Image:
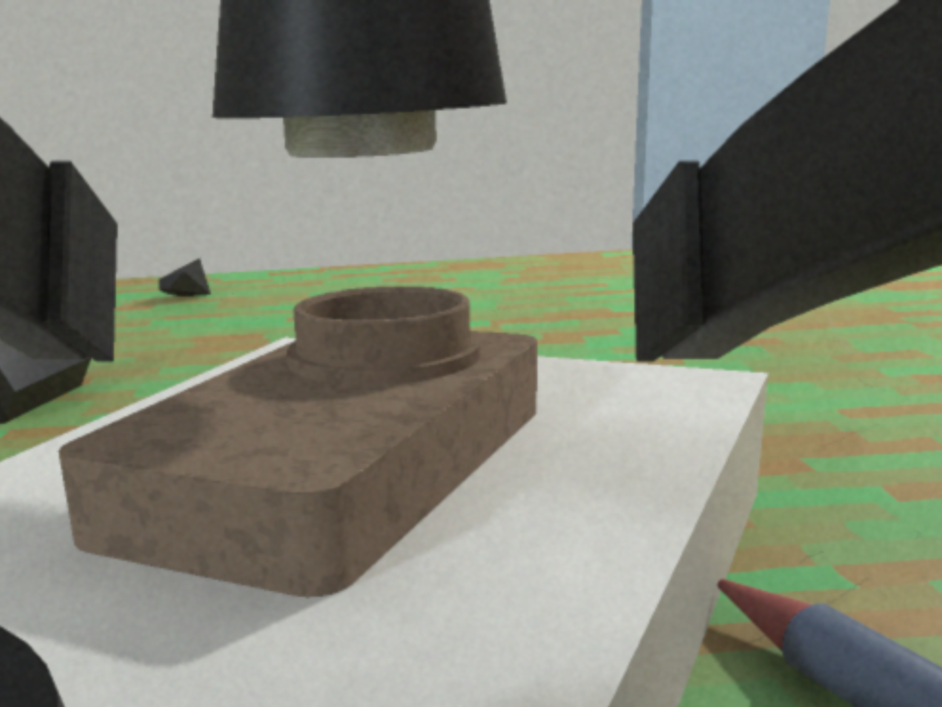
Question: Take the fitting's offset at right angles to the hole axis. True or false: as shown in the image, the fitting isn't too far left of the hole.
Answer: False
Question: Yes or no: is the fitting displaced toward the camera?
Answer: No
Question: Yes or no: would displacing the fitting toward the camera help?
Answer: Yes
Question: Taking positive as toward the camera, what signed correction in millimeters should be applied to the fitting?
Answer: +5.3 mm
